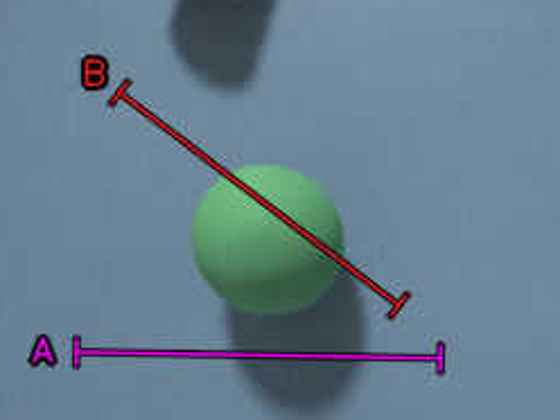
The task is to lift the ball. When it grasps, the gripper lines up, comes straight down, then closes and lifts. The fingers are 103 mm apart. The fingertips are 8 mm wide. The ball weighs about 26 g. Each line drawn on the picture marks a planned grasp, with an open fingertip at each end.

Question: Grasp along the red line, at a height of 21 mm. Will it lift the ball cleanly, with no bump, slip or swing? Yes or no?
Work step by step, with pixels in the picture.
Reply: Open fingertips: (119, 92) and (398, 305)
Way in: clear.
The fingers overlap it by 22 mm from their tips.
Width at the pads: 41 mm
Once gripped, the pads press on it about 10° from head-on.
Weight: about 26 g
Center of mass: (269, 240), 8 mm horizontally from the middle of where it's gripped
The pads can hold that.
Answer: Yes
